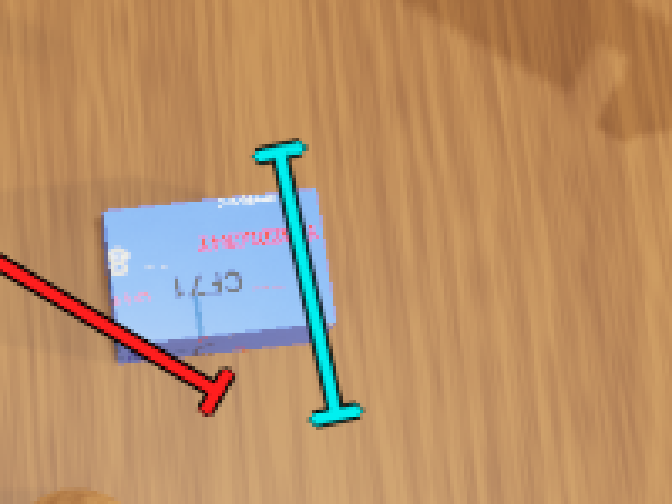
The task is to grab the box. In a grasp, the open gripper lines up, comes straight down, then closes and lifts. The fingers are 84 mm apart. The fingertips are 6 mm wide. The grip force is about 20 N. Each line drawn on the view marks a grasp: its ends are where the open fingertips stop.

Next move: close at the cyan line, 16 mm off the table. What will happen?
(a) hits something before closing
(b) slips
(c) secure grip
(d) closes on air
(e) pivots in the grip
c
